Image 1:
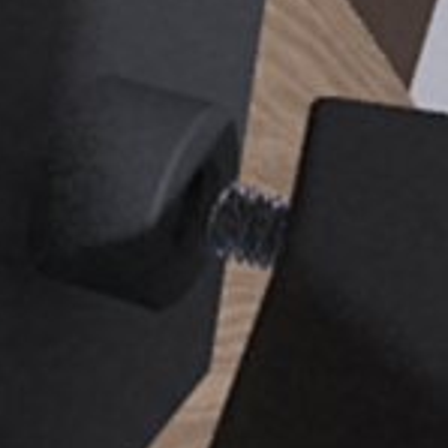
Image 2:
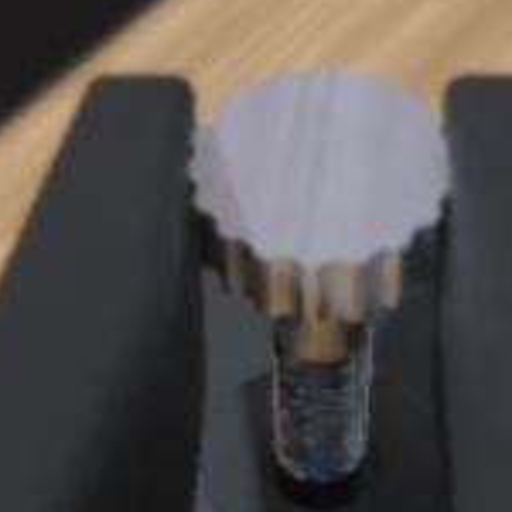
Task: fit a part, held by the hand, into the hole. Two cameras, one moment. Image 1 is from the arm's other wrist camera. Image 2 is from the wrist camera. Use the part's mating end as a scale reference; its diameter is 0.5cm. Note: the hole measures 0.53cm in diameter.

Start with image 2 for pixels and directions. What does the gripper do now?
It's lined up and straight, so slide it straight in.
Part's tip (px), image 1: (221, 217)
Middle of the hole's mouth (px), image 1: (196, 209)
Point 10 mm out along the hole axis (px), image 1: (341, 252)
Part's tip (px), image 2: (320, 444)
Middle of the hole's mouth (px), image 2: (320, 461)
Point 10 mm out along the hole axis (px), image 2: (320, 352)
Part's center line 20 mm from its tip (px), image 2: (321, 199)
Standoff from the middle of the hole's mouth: 2 mm
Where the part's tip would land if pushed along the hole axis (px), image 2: (320, 462)
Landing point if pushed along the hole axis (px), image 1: (196, 210)
